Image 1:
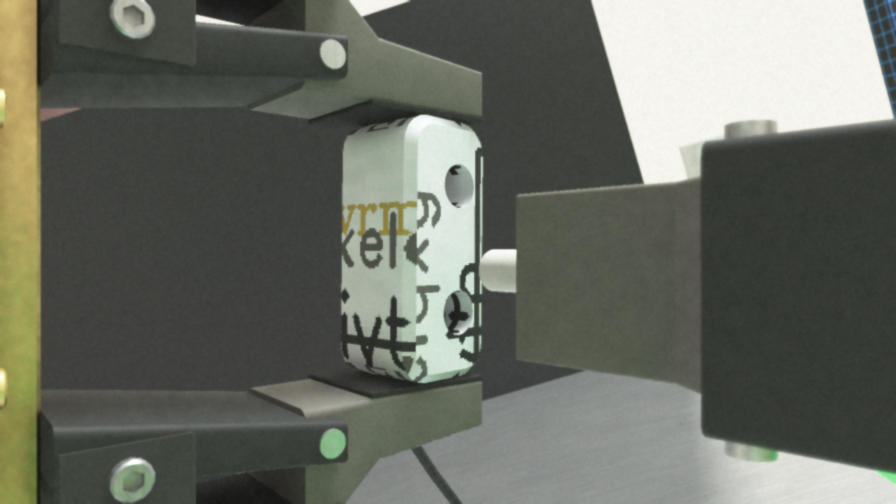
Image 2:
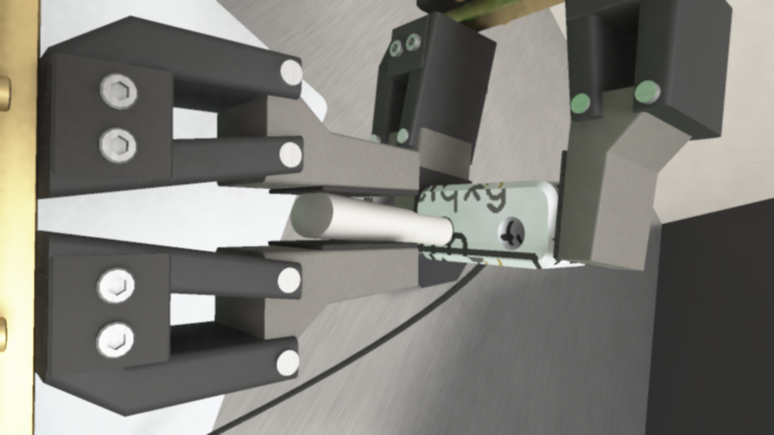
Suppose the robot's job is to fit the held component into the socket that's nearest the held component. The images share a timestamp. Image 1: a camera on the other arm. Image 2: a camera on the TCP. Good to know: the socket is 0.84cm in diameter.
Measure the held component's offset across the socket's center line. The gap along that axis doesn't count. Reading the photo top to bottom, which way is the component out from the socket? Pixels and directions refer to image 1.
Toward the top
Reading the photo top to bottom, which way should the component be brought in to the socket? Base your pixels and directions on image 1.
Toward the bottom
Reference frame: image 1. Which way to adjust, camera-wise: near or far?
Far.
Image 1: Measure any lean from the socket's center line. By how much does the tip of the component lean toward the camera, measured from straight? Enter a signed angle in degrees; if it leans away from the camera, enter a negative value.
-6°
